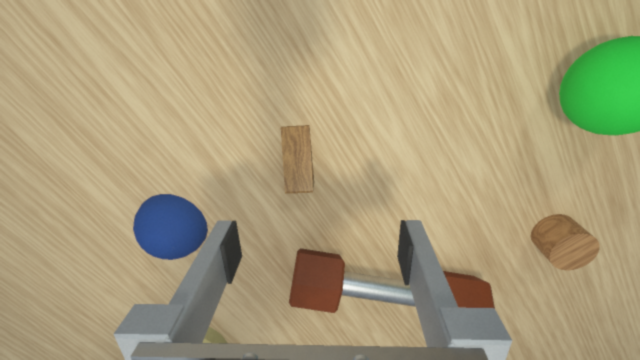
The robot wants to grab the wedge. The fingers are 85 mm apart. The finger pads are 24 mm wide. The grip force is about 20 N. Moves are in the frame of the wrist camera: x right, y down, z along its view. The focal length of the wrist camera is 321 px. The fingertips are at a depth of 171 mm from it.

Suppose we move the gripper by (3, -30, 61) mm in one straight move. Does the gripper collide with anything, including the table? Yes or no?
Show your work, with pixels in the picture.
Path of the gripper's tip: (318, 238) to (322, 181)
Height above the table: 134 mm to 65 mm
Nothing is in the way.
Answer: No

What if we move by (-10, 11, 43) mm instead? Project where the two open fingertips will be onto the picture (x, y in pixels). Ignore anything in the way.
(240, 243) and (367, 243)

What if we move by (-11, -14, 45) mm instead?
(239, 206) and (365, 205)
